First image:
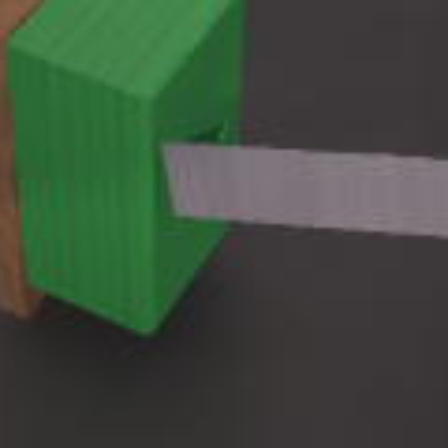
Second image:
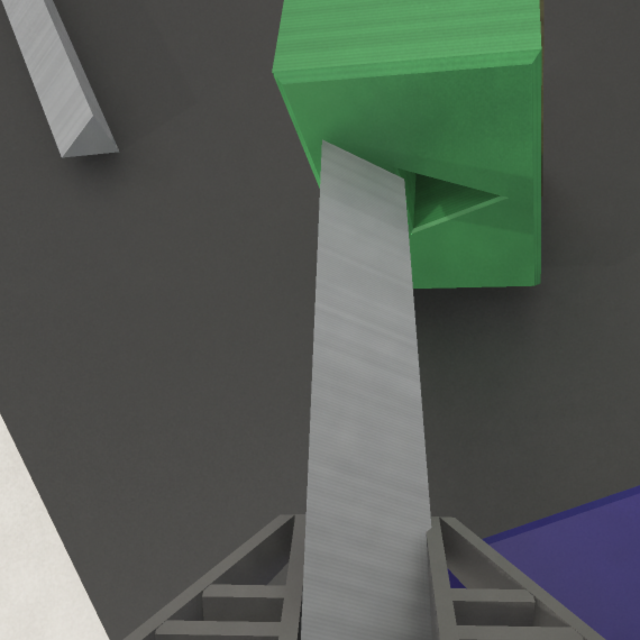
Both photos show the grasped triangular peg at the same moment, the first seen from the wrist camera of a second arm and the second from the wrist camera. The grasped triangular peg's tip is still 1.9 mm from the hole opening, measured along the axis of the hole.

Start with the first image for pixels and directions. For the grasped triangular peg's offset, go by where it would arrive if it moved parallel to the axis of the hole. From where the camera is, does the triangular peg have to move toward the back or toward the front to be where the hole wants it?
back
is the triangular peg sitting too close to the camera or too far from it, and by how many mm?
too close to the camera, 15 mm
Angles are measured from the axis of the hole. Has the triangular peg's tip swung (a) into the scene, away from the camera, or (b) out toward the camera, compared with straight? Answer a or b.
a
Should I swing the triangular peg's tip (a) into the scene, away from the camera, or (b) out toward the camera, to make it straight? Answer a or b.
b
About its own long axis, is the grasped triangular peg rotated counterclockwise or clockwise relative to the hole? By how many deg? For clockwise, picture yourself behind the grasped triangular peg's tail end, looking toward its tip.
clockwise, 11 degrees
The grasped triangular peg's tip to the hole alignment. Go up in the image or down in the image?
up
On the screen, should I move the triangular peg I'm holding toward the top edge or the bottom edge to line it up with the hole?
top
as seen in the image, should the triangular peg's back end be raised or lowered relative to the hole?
it should be lowered.
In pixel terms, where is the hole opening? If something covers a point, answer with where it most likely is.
(201, 159)
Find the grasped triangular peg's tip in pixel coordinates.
(178, 167)
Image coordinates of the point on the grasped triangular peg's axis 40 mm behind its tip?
(400, 182)
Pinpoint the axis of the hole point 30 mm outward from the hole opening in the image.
(352, 218)
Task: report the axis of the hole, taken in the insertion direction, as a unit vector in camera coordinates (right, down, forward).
[-0.91, -0.33, 0.25]
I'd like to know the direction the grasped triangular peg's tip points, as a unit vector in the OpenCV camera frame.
[-0.94, -0.04, 0.33]
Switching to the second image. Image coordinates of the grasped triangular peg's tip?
(350, 178)
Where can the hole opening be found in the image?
(437, 201)
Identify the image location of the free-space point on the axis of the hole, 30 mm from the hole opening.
(431, 376)
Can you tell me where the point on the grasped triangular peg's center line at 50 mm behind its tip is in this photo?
(349, 465)
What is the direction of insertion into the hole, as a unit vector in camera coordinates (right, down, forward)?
[0.08, -0.87, 0.48]
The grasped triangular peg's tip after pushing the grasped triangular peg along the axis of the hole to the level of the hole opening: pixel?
(351, 168)
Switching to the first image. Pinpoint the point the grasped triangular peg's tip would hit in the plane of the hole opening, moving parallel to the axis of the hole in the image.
(168, 163)
